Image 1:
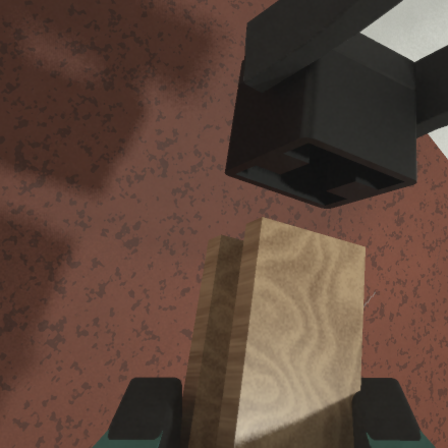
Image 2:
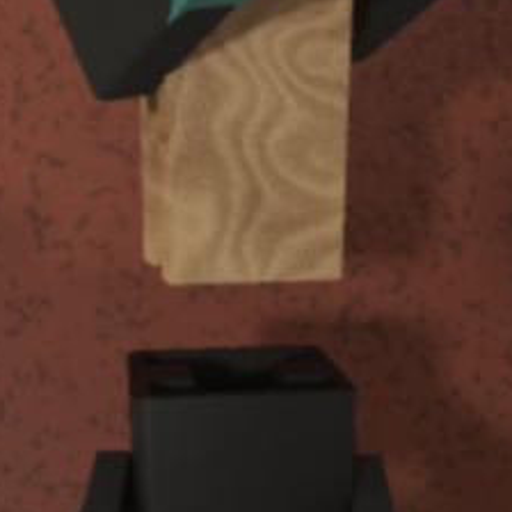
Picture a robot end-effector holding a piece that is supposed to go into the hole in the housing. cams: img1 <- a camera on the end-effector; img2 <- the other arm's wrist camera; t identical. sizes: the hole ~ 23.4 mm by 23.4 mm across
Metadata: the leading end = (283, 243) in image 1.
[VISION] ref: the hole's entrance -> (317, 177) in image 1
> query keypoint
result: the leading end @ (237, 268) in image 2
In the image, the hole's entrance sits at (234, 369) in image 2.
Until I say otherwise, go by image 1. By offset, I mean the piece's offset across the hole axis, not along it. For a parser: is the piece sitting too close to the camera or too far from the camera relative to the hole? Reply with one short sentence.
It is too far from the camera.
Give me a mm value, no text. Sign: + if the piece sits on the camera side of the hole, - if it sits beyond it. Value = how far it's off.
-5
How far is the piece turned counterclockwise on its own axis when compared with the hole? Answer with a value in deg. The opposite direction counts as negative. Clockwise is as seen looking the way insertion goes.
6
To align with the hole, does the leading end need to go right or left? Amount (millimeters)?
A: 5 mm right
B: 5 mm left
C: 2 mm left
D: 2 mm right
A
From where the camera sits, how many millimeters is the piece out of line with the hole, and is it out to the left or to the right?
5 mm, to the left
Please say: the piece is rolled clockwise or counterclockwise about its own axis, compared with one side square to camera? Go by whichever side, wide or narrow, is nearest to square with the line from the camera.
Clockwise
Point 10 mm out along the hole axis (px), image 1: (314, 228)
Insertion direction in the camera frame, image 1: [0.11, -0.87, 0.48]
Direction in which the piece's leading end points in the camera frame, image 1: [0.12, -0.86, 0.50]
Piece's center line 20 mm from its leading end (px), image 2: (238, 110)
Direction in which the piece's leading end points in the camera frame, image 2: [-0.01, 0.93, 0.37]
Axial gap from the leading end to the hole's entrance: 12 mm
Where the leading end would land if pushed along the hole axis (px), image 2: (238, 357)
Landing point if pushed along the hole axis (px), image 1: (289, 183)
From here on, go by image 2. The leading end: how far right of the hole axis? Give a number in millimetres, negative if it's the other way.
1
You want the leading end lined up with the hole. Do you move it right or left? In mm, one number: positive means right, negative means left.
-1
